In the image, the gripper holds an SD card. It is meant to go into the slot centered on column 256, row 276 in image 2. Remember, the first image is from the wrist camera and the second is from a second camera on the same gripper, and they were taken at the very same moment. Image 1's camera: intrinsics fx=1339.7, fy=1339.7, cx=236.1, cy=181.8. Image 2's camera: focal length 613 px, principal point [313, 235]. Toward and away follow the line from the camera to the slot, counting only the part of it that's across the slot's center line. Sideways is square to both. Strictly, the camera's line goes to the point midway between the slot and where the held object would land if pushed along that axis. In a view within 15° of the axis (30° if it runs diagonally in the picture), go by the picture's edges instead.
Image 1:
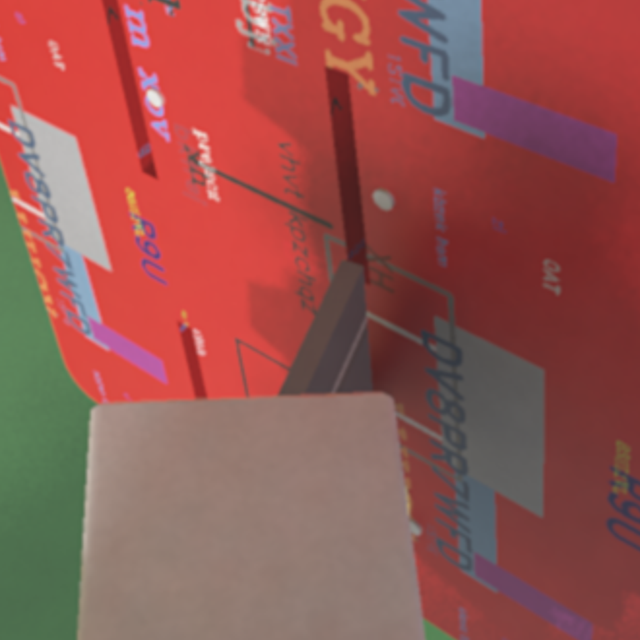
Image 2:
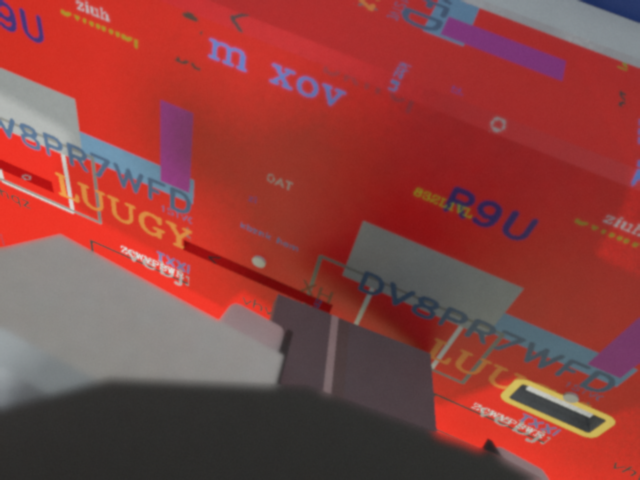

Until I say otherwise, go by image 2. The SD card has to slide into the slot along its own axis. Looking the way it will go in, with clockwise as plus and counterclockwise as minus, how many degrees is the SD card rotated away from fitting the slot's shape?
+8.9°
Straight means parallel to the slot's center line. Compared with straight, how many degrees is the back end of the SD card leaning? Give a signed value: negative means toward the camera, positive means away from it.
-16.4°
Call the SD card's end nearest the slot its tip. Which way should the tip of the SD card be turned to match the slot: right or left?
Right
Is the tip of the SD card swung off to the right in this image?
No.
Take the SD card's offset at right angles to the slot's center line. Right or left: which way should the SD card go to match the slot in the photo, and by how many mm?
Left, 16.0 mm
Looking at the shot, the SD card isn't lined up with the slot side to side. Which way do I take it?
Left
